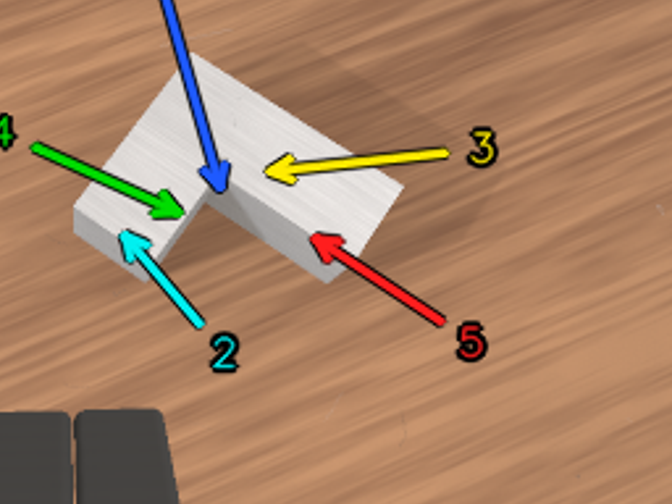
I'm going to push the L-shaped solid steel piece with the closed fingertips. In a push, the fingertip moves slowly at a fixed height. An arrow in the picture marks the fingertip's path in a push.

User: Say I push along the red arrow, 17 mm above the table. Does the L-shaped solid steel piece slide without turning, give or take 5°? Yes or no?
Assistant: Yes
